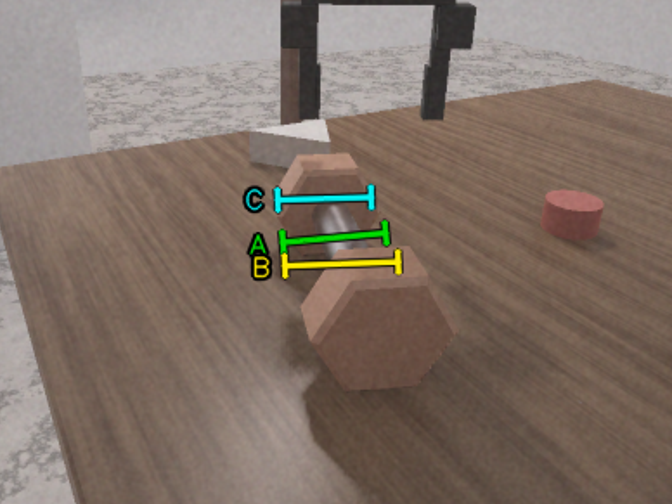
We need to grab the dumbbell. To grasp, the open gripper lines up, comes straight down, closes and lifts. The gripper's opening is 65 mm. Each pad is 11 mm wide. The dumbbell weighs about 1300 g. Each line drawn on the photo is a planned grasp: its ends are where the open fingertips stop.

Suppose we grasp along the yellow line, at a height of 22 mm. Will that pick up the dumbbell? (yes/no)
yes
